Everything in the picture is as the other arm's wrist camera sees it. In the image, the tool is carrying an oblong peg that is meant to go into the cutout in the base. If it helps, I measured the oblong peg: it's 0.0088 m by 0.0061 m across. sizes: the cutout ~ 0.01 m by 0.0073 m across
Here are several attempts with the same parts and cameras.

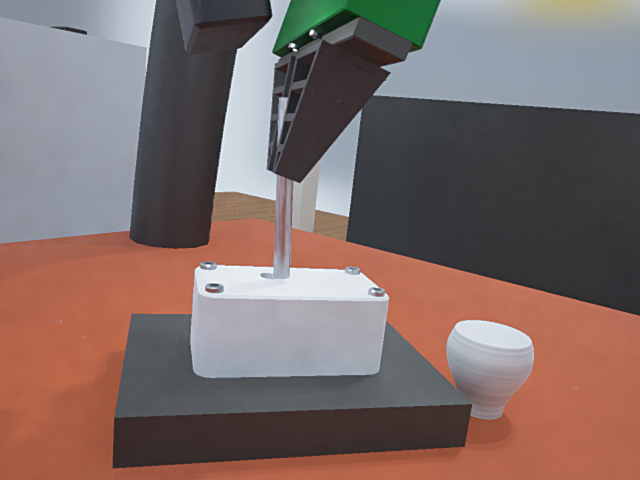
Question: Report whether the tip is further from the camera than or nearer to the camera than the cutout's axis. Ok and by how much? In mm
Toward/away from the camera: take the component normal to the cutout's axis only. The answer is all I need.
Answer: nearer, 6.0 mm
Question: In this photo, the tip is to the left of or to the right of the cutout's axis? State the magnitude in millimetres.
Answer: right, 5.0 mm
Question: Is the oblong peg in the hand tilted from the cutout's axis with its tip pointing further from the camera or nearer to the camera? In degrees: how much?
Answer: further, 2.8 degrees
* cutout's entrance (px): (269, 275)
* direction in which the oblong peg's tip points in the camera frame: [-0.05, 0.97, 0.25]

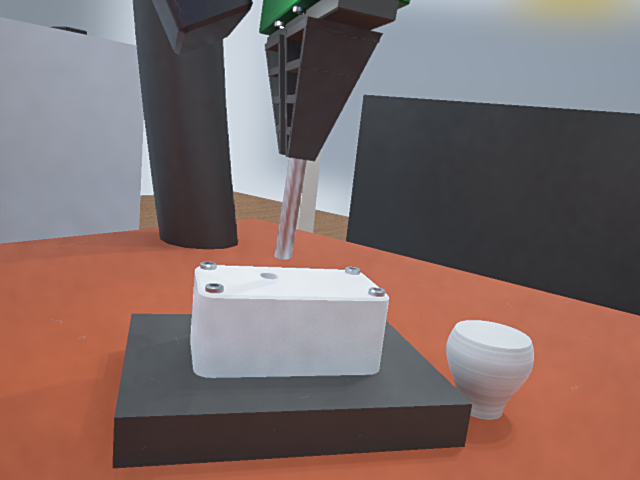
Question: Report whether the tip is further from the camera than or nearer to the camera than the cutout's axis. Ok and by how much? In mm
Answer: nearer, 3.8 mm
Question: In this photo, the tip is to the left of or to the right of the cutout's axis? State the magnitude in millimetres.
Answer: right, 4.9 mm
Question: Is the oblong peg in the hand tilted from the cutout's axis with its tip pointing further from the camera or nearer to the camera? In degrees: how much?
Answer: further, 4.1 degrees
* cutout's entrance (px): (269, 275)
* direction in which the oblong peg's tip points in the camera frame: [-0.16, 0.95, 0.27]

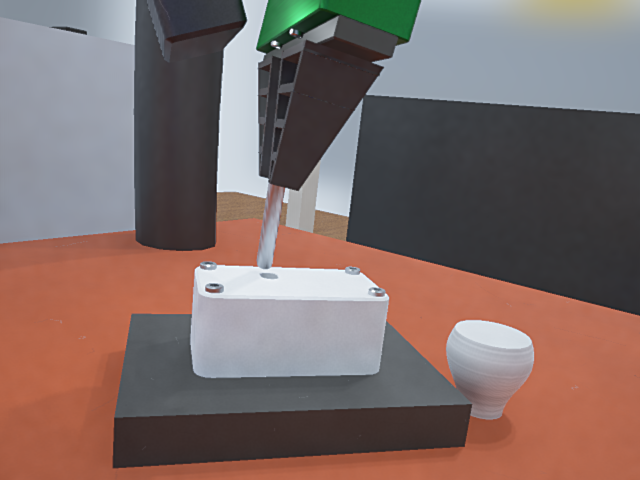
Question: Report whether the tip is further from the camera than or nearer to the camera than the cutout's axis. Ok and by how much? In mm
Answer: further, 4.0 mm
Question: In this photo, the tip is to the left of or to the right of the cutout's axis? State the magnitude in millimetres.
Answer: left, 2.6 mm
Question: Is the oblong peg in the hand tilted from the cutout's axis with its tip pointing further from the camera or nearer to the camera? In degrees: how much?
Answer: further, 25.1 degrees
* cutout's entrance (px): (269, 275)
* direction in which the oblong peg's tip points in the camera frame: [-0.19, 0.78, 0.59]

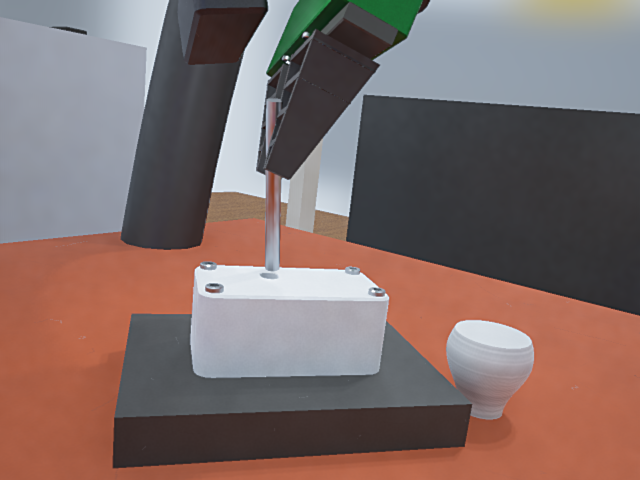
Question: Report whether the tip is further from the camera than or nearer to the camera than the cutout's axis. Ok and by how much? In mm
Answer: further, 6.6 mm
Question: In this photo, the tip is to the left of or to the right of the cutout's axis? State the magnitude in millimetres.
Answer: right, 0.9 mm
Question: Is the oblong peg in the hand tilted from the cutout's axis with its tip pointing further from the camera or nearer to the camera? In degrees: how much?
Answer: further, 10.5 degrees
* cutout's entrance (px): (269, 275)
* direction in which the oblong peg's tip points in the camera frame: [-0.05, 0.92, 0.38]

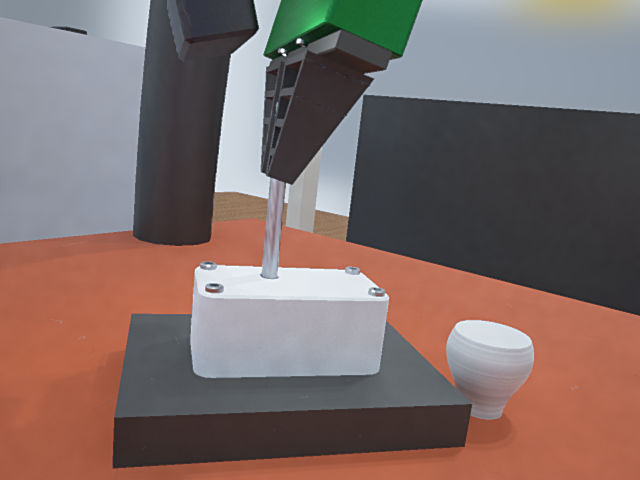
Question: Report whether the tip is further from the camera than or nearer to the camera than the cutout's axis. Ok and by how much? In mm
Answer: 0.0 mm
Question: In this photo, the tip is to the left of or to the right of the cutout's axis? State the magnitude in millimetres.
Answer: 0.0 mm
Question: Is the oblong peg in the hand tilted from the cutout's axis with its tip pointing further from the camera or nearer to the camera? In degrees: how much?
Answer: 0.0 degrees
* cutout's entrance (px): (269, 275)
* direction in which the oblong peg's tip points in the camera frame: [-0.11, 0.97, 0.20]

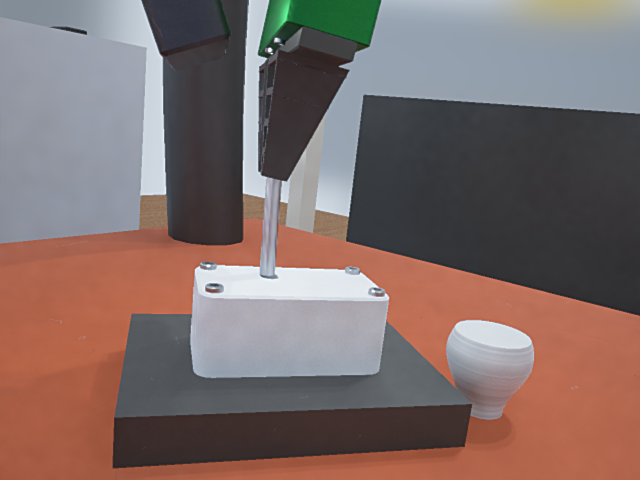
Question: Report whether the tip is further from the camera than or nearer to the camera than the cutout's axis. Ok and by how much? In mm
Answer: further, 1.3 mm
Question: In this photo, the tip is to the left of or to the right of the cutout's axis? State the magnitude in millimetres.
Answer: left, 0.9 mm
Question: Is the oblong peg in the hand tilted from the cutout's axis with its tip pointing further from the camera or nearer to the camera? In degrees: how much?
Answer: nearer, 3.7 degrees
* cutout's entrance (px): (269, 275)
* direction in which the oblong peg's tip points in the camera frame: [-0.09, 0.99, 0.14]

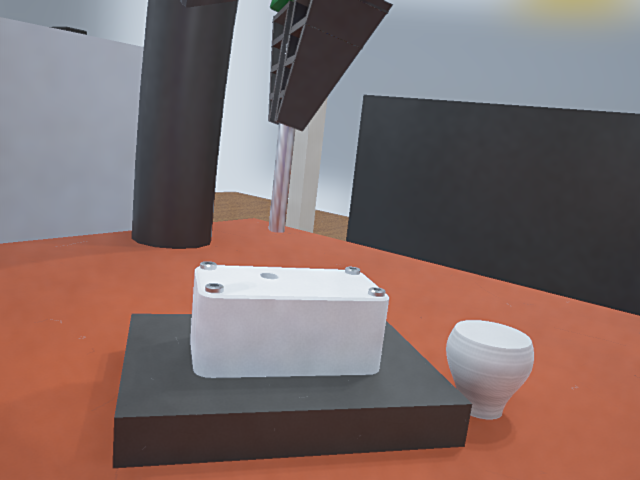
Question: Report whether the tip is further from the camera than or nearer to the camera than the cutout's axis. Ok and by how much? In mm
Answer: nearer, 7.4 mm
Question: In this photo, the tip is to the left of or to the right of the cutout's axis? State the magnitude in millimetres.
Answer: right, 1.2 mm
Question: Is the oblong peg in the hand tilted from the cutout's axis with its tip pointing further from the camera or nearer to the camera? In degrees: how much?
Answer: further, 2.3 degrees
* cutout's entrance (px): (269, 275)
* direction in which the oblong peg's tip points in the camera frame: [-0.12, 0.96, 0.24]
